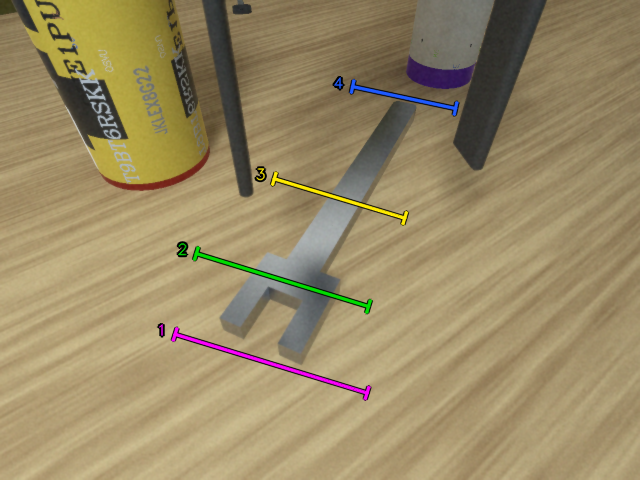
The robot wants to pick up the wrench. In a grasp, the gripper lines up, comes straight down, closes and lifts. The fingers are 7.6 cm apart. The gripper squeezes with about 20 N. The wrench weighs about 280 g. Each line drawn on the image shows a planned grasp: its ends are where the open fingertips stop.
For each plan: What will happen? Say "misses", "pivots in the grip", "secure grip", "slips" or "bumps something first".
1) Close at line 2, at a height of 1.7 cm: misses
